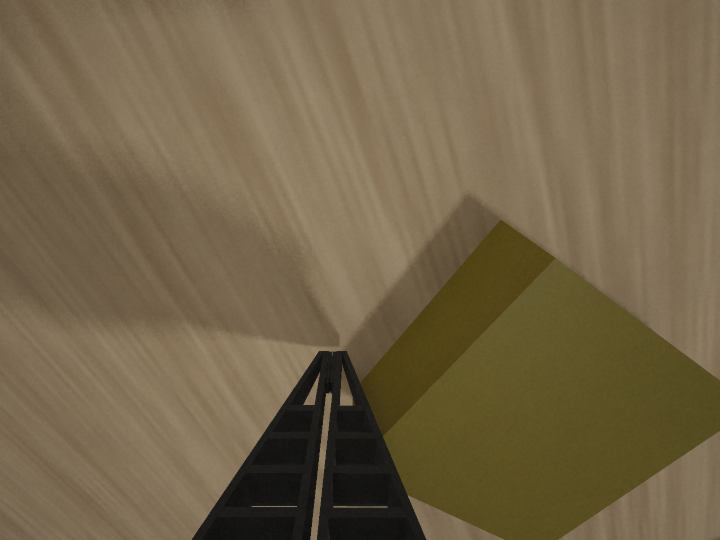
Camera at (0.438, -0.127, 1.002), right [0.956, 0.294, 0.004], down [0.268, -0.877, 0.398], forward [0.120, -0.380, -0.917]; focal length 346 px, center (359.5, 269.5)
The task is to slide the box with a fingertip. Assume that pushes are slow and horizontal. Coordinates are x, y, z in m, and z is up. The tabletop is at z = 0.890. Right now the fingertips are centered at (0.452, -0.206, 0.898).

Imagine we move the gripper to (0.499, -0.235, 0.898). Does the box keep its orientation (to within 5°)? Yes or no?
No

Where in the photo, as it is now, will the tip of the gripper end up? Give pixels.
(422, 438)
